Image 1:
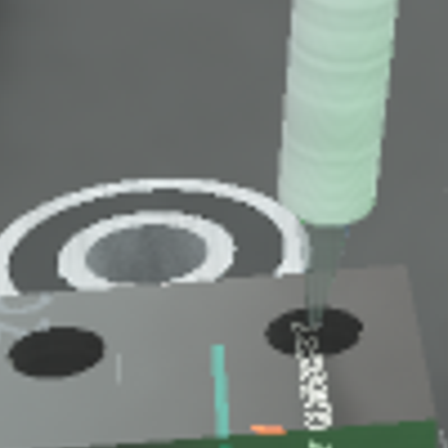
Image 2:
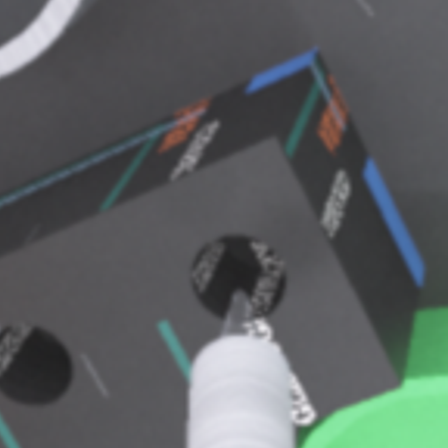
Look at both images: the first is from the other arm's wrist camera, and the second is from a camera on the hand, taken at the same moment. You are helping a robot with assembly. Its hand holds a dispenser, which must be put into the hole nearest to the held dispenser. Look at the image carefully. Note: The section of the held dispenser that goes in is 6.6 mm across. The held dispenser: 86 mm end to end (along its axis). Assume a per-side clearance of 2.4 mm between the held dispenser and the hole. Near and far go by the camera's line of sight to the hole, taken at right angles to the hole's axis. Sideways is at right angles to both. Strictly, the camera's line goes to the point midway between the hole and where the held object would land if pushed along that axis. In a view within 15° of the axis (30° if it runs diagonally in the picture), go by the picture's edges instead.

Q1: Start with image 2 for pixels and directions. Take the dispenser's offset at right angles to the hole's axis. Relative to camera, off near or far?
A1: Far
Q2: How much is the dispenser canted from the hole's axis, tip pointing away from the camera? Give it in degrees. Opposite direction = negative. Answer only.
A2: -1
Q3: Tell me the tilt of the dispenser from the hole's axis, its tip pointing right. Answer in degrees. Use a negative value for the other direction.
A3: -11
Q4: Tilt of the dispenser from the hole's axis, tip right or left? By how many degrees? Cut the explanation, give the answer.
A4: 11° left
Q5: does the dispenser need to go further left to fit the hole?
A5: yes
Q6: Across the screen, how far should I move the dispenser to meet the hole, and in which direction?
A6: 1.0 mm to the left
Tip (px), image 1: (313, 324)
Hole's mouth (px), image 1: (314, 332)
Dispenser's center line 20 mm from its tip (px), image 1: (327, 182)
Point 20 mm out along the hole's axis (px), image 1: (305, 177)
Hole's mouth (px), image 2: (238, 279)
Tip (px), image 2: (240, 296)
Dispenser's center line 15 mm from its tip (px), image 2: (240, 362)
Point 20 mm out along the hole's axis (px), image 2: (206, 353)
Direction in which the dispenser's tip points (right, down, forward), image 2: [0.00, -0.51, 0.86]
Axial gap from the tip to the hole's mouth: 1.8 mm
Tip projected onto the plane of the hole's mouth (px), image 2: (243, 290)
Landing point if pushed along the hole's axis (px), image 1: (314, 338)
